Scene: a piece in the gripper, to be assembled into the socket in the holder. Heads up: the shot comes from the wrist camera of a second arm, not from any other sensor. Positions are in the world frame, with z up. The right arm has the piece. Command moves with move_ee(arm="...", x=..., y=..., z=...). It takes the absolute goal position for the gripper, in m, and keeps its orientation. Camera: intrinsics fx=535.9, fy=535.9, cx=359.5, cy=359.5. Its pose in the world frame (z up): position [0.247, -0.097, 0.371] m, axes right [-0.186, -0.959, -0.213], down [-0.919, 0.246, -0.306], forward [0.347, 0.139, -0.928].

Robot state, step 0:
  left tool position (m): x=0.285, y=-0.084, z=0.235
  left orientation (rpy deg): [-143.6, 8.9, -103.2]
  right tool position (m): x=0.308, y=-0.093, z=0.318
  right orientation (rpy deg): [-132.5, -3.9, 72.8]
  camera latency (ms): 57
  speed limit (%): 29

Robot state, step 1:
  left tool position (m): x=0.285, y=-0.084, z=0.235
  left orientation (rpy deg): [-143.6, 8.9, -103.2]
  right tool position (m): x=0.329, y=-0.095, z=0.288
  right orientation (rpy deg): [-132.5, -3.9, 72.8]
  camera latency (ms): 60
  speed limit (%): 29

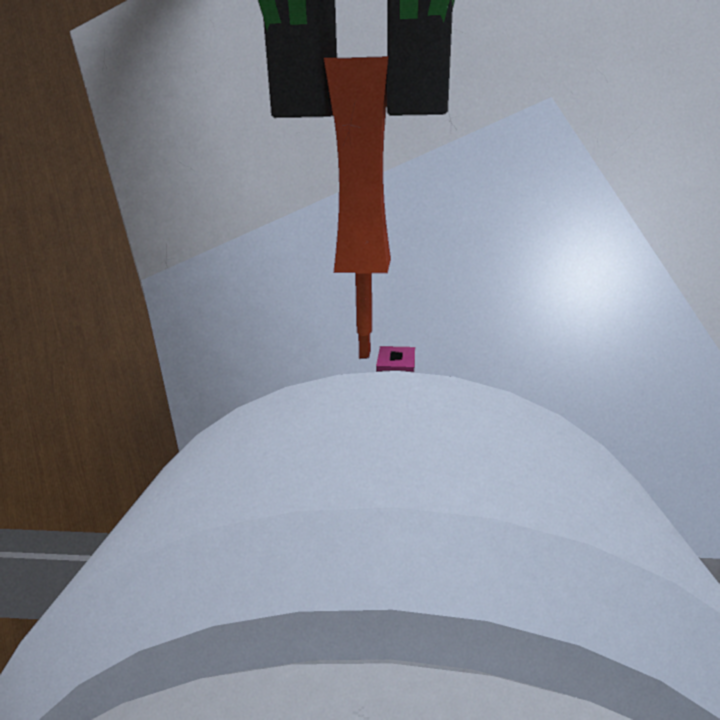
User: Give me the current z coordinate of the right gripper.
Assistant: 0.288 m

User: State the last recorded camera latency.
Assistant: 60 ms

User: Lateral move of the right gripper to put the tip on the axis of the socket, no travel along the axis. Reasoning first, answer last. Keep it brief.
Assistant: Now at x=0.329, y=-0.095, z=0.288
Move by x=-0.002, y=-0.007, z=-0.001
x: 0.329 - 0.002 = 0.327
y: -0.095 - 0.007 = -0.102
z: 0.288 - 0.001 = 0.287
So: move_ee(arm="right", x=0.327, y=-0.102, z=0.287)
